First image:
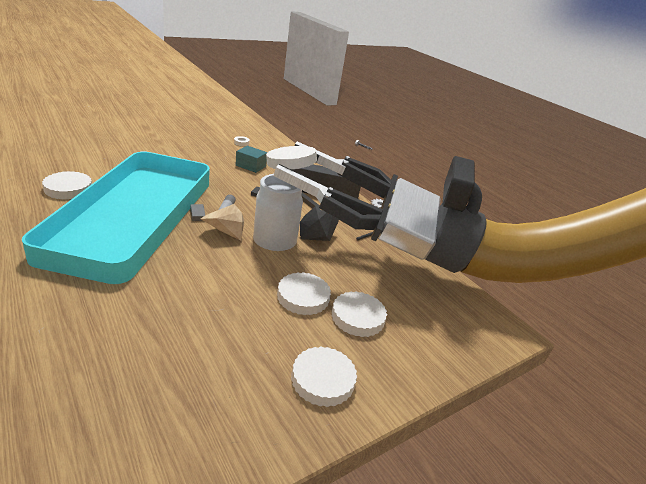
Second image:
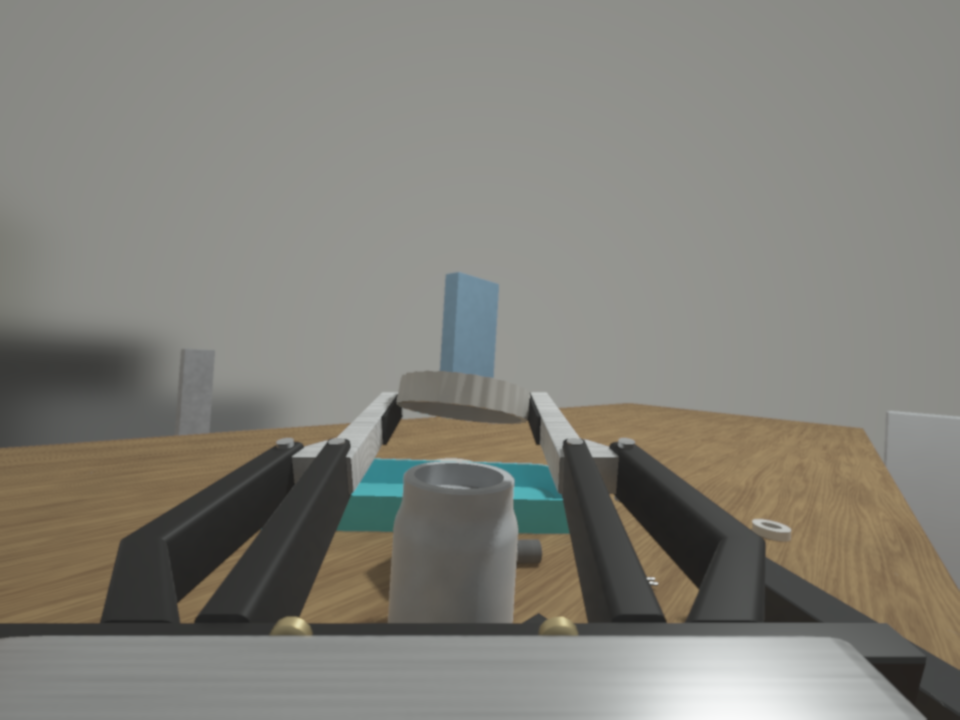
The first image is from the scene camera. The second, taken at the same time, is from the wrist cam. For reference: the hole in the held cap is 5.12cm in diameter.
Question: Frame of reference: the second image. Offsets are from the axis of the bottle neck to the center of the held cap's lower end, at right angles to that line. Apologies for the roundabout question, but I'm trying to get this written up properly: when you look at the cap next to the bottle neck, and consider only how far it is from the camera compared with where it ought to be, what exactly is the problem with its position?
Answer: It's too close to the camera
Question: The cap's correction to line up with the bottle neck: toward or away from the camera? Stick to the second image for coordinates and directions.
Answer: Away
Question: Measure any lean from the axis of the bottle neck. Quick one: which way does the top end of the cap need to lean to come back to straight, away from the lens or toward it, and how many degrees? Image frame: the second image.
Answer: Toward the lens, 14°
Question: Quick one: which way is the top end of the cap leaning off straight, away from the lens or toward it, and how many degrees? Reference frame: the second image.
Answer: Away from the lens, 14°
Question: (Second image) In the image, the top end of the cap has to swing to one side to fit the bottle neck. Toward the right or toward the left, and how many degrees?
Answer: Toward the left, 4°
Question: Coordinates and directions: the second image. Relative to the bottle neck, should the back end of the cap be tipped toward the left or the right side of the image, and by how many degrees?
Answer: Toward the left side, 4 degrees
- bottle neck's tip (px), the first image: [281, 182]
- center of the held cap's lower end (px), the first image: [292, 162]
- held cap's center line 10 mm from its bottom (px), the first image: [291, 153]
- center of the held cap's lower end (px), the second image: [462, 413]
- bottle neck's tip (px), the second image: [459, 474]
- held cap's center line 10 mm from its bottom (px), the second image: [465, 390]
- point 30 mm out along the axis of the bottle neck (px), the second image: [463, 408]
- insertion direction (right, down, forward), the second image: [-0.06, 1.00, -0.02]
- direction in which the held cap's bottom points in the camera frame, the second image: [-0.12, 0.96, -0.26]
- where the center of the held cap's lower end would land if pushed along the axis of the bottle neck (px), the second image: [458, 480]
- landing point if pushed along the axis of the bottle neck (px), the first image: [289, 184]
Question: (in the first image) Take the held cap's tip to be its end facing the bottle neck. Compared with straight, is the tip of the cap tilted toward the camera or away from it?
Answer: The tip is tilted 8° toward the camera.
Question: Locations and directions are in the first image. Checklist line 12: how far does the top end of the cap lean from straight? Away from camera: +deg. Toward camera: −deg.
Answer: 8°
